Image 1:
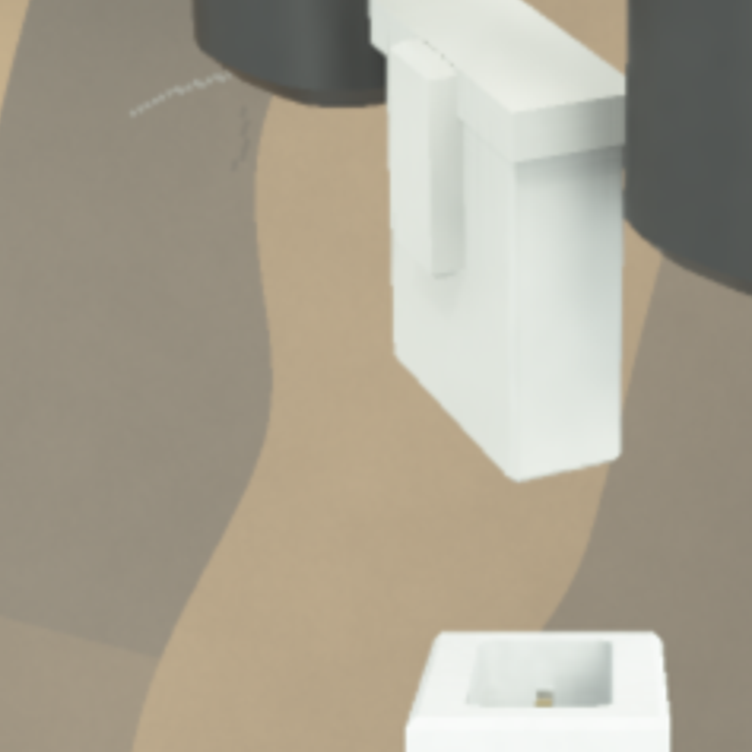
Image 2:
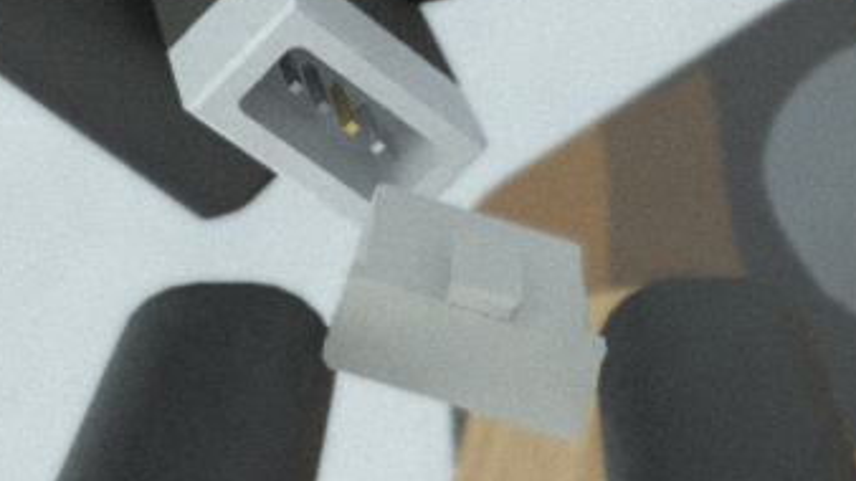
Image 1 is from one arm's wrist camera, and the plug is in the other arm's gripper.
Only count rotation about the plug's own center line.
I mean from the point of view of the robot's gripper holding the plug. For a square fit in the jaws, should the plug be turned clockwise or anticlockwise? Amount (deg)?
anticlockwise, 19 degrees
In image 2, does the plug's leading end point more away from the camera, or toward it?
away
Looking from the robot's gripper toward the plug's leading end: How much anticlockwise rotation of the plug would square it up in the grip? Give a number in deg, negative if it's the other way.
19
